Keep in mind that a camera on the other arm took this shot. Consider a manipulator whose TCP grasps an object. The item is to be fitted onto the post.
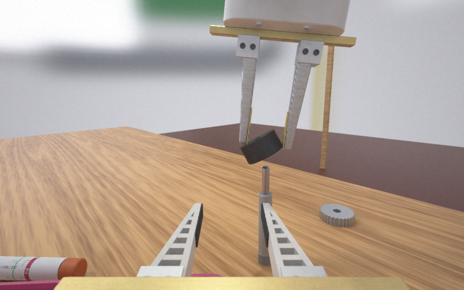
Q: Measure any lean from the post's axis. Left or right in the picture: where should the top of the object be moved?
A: Right
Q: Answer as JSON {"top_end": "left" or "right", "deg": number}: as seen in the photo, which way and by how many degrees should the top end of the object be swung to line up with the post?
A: {"top_end": "right", "deg": 29}
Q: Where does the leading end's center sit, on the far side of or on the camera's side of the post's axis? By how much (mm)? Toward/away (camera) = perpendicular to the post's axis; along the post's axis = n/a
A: Can't tell exactly from this view: probably between 0.0 mm and 13.0 mm to the far side. A closer look or another angle would help.
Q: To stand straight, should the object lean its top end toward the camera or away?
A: toward
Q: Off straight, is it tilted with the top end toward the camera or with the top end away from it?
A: Top away
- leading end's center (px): (265, 155)
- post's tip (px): (265, 166)
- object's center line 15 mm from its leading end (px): (257, 140)
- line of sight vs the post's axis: 73°
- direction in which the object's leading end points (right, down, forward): [0.48, 0.87, 0.05]
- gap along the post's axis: 9.4 mm
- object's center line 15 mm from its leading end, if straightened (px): (266, 138)
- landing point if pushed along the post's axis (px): (265, 165)
